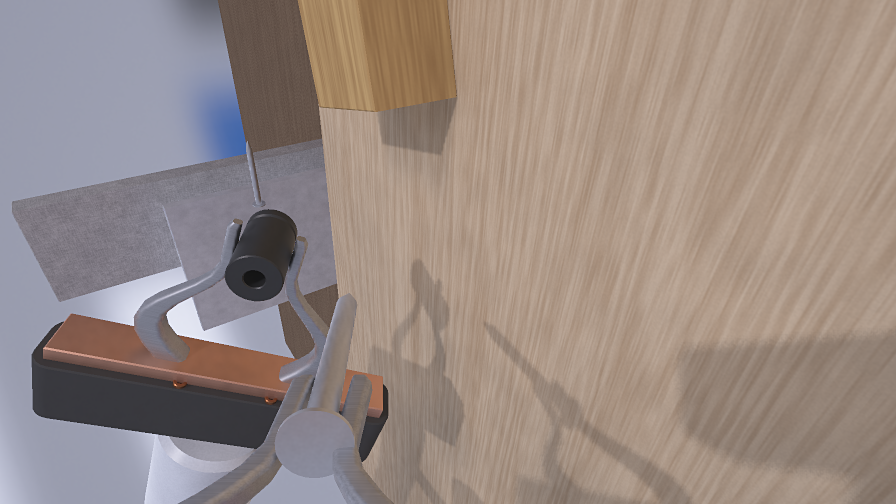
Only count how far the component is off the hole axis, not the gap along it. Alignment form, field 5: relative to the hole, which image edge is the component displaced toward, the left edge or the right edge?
Right edge
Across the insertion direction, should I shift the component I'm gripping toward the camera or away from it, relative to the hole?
I should shift it away from the camera.
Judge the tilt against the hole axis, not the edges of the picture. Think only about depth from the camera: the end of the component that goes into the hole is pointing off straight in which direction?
Away from the camera
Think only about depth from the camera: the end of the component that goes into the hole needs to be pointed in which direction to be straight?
Toward the camera
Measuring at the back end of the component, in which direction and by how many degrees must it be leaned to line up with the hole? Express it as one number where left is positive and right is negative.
-5°
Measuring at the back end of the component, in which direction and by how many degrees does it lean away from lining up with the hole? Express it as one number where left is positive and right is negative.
+5°
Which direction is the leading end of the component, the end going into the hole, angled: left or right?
right
